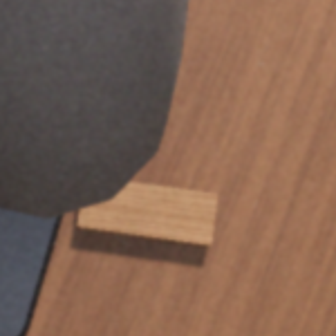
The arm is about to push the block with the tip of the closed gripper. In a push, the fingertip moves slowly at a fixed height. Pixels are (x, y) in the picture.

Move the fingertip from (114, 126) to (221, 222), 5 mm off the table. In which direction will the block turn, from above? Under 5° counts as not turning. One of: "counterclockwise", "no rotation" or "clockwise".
clockwise
